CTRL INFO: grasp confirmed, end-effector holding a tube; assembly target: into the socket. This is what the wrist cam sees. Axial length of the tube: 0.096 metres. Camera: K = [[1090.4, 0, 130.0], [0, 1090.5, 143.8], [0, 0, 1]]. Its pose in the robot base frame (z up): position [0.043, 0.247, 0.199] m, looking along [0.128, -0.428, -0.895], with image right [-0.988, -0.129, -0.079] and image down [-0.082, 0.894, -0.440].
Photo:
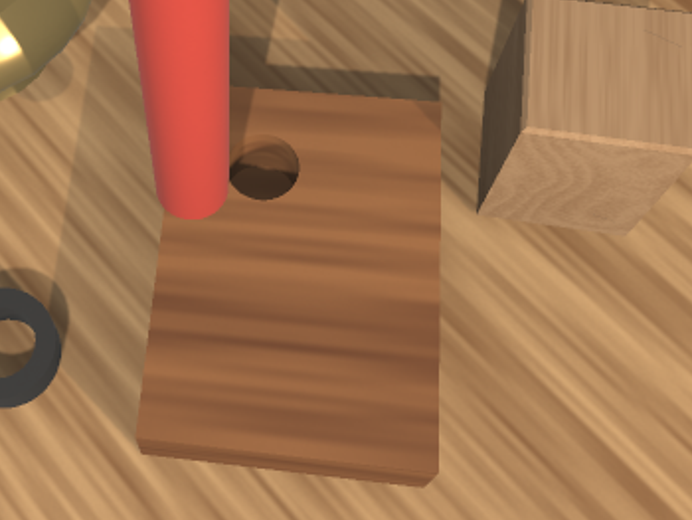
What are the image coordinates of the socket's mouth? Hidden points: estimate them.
(262, 166)

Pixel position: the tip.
(192, 186)

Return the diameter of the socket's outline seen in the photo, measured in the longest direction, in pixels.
73 px

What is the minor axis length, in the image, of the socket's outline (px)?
65 px

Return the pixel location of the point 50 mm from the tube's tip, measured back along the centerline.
(181, 31)

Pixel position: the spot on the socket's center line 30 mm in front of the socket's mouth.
(268, 87)

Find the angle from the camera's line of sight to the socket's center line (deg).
25.0°

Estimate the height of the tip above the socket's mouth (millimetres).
10 mm

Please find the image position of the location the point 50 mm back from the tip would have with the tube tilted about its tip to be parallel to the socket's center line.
(181, 31)

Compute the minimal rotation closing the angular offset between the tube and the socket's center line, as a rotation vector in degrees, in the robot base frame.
[0, 0, 0]

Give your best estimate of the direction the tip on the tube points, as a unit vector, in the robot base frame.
[0.00, 0.00, -1.00]

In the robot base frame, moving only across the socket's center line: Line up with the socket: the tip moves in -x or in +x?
-x

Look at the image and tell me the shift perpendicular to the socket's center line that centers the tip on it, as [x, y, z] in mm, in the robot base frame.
[-11.7, -9.6, 0.0]

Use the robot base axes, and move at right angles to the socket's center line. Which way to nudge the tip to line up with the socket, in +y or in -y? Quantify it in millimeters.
-y, 10 mm

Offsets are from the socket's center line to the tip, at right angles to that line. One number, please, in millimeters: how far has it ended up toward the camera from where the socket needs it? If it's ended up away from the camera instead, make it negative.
+9 mm

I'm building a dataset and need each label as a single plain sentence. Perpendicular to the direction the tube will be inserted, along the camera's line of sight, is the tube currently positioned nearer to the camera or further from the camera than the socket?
It is positioned nearer to the camera.
